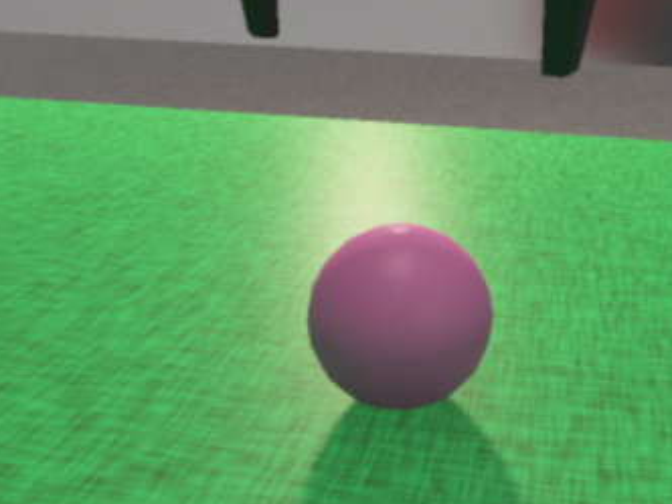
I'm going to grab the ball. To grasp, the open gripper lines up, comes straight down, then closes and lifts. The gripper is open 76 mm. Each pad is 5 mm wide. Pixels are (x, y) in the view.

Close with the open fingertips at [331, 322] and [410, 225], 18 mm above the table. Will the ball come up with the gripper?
No.
